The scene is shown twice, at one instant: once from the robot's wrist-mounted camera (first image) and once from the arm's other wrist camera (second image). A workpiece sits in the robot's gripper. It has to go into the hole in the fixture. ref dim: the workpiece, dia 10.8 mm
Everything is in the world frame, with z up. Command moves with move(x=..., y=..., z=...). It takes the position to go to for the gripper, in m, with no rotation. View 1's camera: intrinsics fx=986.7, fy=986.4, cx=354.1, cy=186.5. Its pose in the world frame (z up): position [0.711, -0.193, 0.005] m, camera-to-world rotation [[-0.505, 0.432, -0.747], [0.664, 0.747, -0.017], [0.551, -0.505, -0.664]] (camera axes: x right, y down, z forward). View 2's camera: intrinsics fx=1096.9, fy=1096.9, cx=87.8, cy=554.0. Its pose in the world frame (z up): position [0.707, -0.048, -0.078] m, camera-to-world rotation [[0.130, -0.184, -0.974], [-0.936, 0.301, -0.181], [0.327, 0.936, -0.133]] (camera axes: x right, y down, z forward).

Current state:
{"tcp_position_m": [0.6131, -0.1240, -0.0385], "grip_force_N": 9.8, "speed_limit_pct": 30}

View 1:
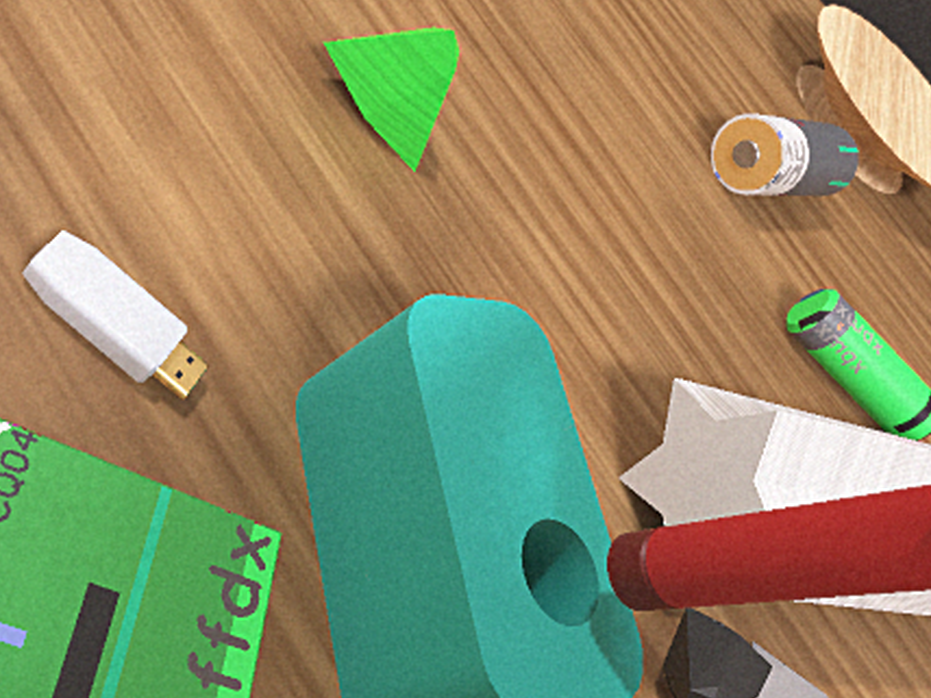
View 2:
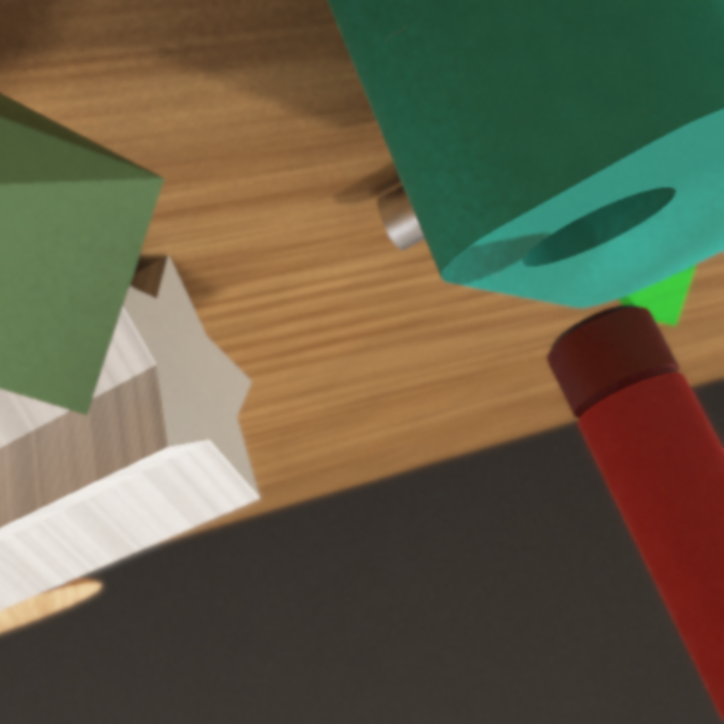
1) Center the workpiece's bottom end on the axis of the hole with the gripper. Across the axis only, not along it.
move(x=0.6141, y=-0.1284, z=-0.0385)
